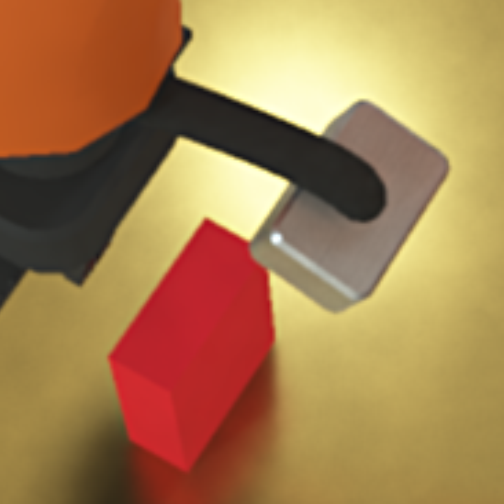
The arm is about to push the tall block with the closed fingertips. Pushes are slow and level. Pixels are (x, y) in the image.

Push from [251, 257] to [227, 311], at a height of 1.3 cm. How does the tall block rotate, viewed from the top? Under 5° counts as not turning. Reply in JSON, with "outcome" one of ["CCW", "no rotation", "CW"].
{"outcome": "no rotation"}
